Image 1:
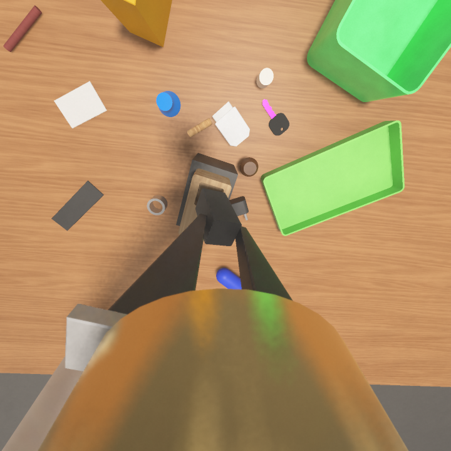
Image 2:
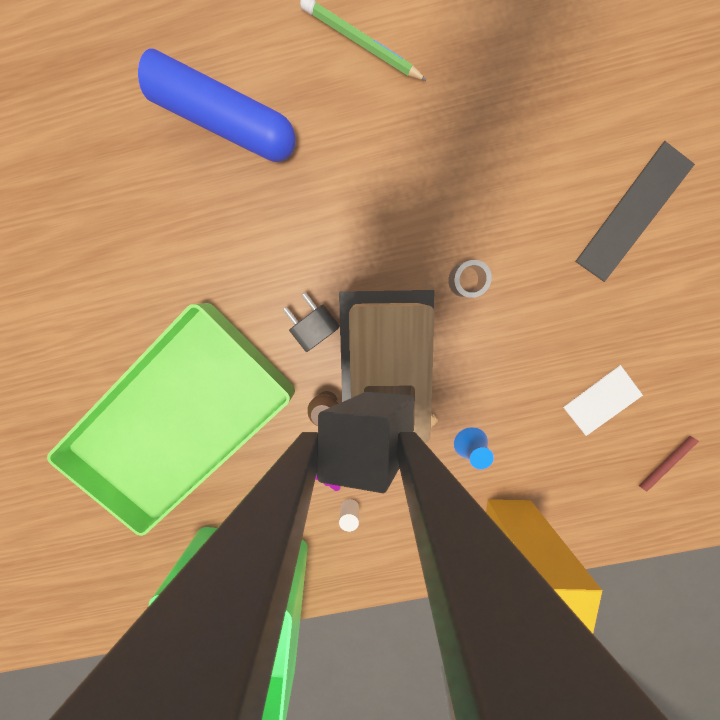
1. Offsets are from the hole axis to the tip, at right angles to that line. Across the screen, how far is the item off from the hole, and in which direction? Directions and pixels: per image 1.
2.0 mm to the right
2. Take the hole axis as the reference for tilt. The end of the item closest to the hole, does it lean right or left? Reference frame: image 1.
It leans left.
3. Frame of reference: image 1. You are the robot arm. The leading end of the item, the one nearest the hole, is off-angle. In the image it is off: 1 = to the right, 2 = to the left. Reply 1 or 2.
2
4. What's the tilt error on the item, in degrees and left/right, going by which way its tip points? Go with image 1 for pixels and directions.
16° left
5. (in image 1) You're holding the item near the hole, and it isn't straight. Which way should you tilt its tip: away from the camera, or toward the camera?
away
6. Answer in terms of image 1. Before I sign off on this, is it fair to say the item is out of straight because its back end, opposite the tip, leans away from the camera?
Yes
